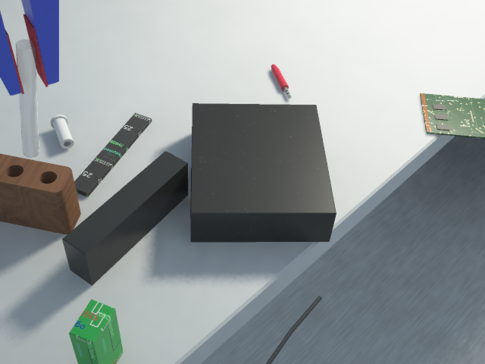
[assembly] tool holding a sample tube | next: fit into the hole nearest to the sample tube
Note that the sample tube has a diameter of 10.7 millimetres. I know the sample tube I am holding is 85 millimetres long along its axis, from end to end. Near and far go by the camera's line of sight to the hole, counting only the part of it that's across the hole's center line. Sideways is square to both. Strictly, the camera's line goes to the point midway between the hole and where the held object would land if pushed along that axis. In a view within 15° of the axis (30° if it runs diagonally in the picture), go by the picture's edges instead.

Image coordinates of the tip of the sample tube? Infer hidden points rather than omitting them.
[31, 152]
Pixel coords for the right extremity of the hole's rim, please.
[56, 175]
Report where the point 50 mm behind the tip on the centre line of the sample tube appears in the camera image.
[27, 93]
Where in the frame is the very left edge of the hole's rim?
[39, 179]
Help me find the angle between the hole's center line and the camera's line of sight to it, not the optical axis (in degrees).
44.4°
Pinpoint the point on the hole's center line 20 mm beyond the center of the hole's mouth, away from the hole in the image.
[43, 157]
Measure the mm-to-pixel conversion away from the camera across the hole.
1.0
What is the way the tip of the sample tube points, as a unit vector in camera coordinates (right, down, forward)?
[-0.19, 0.71, 0.68]
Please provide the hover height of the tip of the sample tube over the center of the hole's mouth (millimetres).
27.9 mm
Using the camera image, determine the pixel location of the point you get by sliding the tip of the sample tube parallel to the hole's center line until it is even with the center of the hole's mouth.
[38, 180]
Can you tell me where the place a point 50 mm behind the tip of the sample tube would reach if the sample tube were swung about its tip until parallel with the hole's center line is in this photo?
[15, 95]
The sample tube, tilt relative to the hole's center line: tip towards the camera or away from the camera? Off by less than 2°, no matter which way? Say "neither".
neither
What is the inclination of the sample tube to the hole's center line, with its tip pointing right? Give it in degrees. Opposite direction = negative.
-8.7
